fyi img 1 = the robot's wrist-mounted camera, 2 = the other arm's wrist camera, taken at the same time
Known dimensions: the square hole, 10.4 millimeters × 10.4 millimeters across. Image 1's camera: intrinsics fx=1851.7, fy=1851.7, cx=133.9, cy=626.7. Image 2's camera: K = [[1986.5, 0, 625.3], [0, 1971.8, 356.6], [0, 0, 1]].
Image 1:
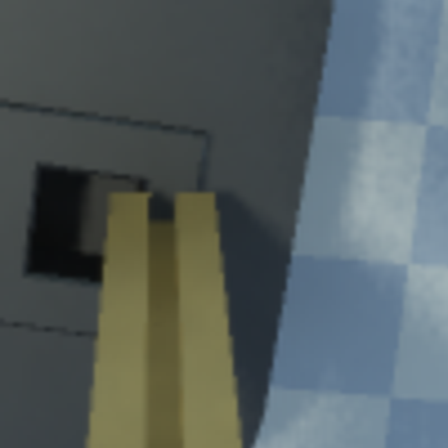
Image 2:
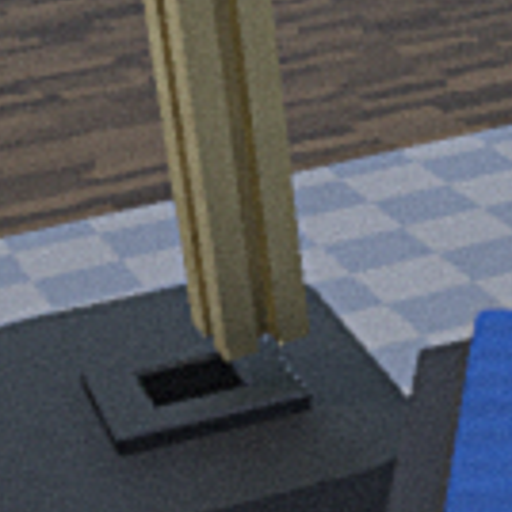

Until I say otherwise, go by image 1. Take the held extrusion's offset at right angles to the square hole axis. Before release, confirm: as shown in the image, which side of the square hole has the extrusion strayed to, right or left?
Right

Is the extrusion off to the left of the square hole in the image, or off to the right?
It's off to the right.

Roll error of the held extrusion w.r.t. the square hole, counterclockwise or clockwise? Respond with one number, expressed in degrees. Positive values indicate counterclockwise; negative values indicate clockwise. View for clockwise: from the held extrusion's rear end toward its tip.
+8

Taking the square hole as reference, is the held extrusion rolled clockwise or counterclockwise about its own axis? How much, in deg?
counterclockwise, 8 deg

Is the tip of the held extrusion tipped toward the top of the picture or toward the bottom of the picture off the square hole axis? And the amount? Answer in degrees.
up, 8 deg

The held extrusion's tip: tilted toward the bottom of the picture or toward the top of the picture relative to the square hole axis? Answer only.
up

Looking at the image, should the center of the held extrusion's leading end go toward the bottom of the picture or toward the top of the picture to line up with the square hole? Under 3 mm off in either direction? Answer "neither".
neither

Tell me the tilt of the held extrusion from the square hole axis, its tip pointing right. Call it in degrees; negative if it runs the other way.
+2

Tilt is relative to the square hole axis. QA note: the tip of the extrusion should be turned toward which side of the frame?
Left
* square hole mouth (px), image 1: [85, 228]
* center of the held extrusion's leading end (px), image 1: [162, 244]
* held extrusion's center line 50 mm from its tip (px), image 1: [163, 429]
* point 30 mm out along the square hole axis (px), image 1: [81, 275]
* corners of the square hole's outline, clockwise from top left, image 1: [40, 168], [144, 183], [129, 287], [27, 272]
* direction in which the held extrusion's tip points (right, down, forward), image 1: [0.01, -0.46, 0.89]
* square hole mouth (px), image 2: [191, 378]
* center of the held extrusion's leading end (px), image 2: [251, 329]
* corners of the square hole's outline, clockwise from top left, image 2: [136, 371], [224, 351], [247, 384], [156, 406]
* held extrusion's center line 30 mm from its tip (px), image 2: [219, 89]
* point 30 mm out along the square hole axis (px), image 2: [147, 127]
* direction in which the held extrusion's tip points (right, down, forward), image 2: [0.01, 0.85, 0.53]
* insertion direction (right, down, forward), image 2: [0.06, 0.90, 0.42]
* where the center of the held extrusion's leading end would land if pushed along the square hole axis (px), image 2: [256, 362]
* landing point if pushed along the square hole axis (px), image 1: [160, 238]
